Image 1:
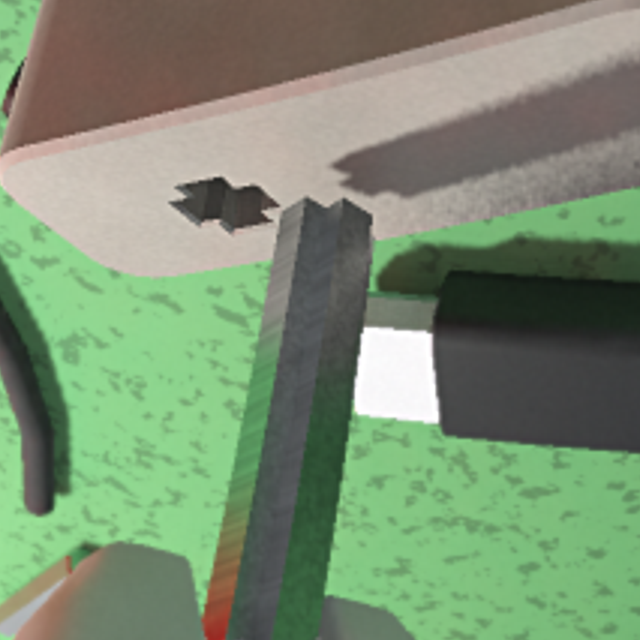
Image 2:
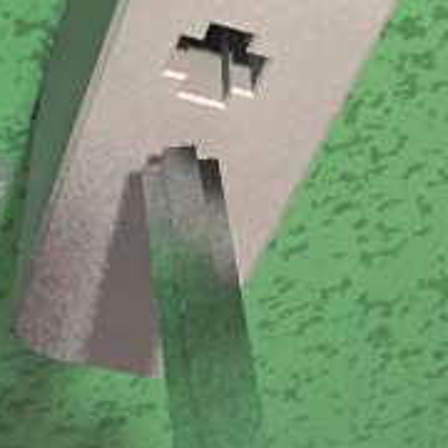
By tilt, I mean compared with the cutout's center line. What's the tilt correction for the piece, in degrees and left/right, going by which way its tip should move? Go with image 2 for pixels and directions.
6° right
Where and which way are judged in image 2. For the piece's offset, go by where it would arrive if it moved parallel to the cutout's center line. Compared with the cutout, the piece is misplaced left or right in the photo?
Left
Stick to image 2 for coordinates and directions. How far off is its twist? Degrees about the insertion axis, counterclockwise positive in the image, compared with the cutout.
+20
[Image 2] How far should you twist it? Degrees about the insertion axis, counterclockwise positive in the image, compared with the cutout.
-20
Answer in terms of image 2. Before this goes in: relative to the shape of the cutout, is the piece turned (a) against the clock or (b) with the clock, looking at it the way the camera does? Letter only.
a
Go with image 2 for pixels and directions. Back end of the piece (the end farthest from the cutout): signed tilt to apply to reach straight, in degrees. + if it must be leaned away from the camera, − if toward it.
-6°
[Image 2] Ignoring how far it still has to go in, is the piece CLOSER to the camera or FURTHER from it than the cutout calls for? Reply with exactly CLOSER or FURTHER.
FURTHER
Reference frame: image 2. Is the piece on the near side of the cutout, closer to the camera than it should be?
No
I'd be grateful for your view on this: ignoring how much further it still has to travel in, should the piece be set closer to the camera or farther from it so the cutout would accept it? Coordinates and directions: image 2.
closer
